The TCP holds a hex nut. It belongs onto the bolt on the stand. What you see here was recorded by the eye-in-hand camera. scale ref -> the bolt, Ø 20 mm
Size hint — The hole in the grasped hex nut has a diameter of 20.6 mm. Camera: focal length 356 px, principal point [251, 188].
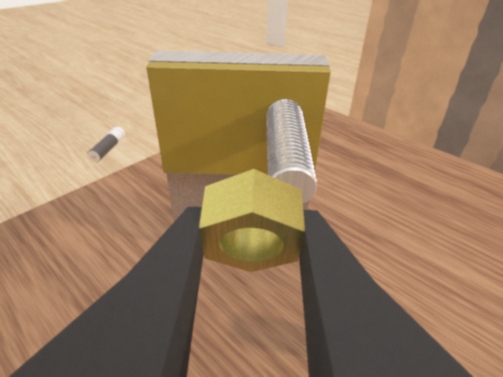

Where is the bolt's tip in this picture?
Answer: [292, 188]
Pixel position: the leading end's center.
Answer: [252, 204]
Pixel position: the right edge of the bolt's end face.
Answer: [315, 187]
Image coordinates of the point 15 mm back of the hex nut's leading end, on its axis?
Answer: [251, 240]
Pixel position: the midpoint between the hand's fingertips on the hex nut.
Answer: [252, 222]
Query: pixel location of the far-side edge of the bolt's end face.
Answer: [292, 205]
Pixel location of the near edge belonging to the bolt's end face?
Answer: [292, 169]
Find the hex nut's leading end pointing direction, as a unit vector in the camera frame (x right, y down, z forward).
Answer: [0.03, -0.77, 0.64]
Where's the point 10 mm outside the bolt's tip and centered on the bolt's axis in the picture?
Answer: [294, 204]
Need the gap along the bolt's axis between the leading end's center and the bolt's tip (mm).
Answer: 17 mm
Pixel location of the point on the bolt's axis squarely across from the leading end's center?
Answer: [295, 216]
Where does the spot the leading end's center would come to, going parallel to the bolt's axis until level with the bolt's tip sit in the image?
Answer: [253, 176]
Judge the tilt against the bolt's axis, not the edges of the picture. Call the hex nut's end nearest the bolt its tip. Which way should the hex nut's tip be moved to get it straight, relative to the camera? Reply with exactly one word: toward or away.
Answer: away
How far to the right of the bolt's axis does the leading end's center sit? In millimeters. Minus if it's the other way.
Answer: -15
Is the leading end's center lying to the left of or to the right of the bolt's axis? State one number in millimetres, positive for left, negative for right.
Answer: 15
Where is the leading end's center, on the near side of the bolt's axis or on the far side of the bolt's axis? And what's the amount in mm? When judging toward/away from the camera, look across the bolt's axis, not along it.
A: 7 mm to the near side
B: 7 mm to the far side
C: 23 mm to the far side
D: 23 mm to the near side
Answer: A
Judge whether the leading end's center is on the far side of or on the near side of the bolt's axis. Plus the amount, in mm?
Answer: Near side, 7 mm
